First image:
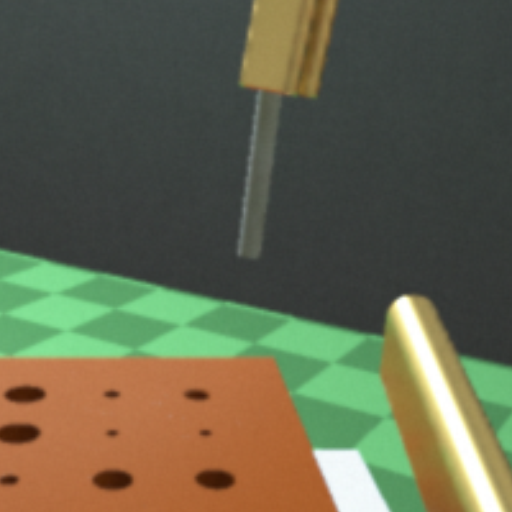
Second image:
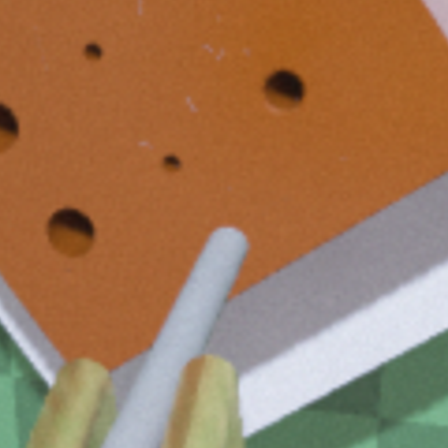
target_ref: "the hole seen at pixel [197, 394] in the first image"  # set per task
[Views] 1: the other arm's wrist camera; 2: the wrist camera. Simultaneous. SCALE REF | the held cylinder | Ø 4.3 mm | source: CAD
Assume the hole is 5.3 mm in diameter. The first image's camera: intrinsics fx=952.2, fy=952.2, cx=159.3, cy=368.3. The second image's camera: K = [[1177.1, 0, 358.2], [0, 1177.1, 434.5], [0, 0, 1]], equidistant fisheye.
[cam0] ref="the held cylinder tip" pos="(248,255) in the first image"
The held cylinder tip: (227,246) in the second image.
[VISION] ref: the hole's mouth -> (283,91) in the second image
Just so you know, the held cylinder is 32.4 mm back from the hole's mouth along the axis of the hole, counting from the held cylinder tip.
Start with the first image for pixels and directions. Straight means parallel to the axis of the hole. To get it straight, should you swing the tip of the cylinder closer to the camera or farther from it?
farther
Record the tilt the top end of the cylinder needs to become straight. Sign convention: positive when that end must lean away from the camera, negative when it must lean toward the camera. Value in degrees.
-2°
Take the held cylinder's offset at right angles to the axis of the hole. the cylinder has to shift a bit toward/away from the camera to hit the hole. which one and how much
away, 3.9 mm
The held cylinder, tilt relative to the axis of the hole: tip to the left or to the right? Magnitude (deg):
4° left
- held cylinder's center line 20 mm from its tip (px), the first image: (262,152)
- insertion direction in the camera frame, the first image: [-0.02, 0.92, 0.39]
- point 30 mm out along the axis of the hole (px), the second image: (226,150)
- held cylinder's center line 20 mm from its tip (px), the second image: (188,329)
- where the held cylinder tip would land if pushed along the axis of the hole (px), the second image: (287,165)
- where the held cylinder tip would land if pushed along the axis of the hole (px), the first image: (239,404)
